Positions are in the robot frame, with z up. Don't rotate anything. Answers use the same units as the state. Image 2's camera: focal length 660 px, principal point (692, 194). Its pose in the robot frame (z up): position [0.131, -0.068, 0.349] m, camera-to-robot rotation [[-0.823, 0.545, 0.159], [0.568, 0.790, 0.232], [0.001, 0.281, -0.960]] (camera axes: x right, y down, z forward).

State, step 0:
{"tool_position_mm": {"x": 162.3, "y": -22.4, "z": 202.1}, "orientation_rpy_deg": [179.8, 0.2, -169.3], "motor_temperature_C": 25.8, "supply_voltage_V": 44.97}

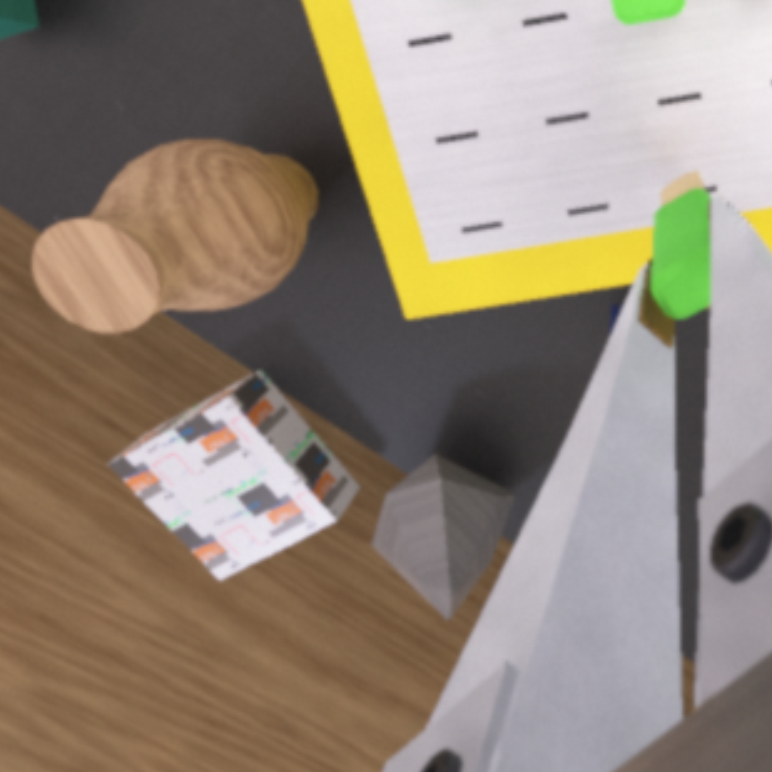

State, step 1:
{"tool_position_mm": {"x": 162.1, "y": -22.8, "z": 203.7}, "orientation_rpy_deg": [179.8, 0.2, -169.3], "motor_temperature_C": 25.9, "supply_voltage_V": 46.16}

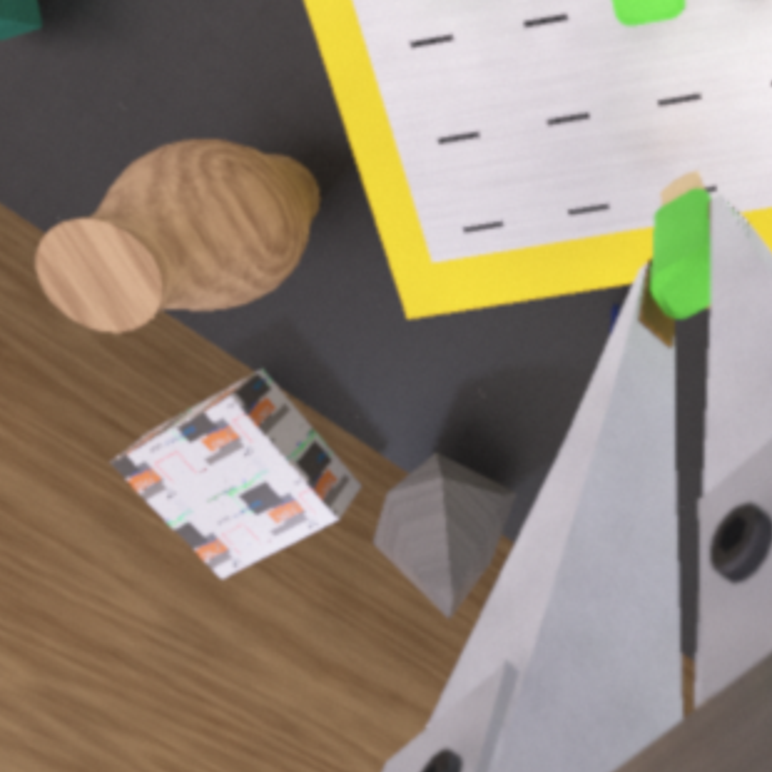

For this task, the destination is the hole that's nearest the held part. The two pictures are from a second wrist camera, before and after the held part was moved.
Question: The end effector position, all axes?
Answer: {"x": 162.1, "y": -22.8, "z": 203.7}
